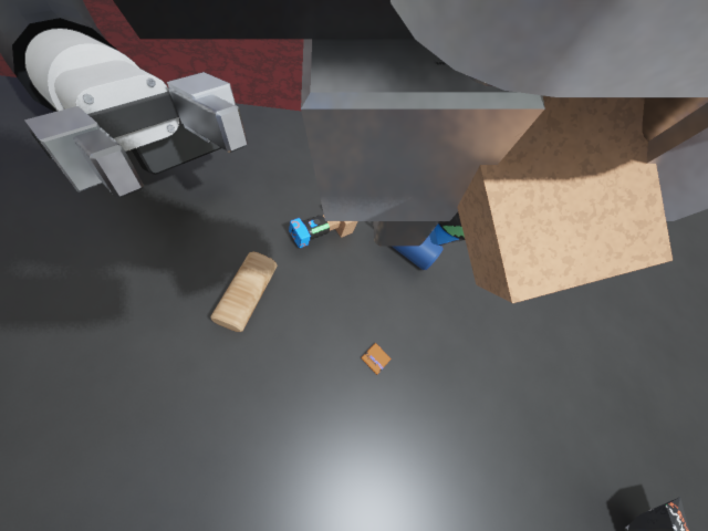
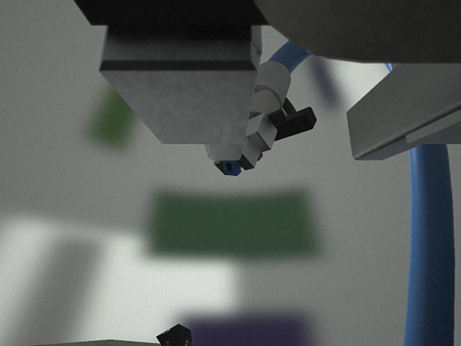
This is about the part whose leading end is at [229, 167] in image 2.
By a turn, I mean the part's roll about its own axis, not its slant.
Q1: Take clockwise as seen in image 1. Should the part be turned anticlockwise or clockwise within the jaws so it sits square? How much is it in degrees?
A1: 15.7° clockwise
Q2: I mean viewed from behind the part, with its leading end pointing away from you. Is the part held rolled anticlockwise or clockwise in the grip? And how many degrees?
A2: 15.7° anticlockwise
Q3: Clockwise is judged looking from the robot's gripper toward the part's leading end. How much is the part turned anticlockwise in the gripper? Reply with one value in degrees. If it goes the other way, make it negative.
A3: 15.7
